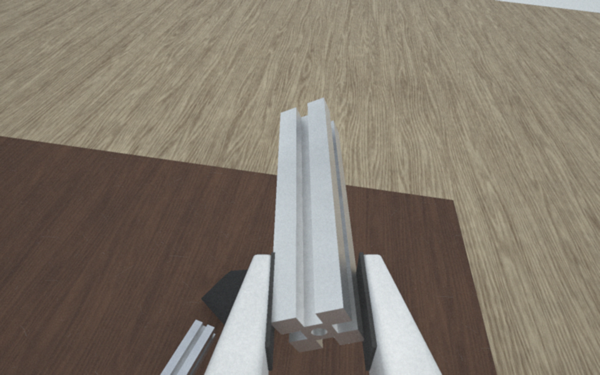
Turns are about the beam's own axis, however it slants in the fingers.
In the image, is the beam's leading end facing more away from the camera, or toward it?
Away
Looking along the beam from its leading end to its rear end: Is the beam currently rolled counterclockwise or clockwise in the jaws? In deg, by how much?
22 deg clockwise
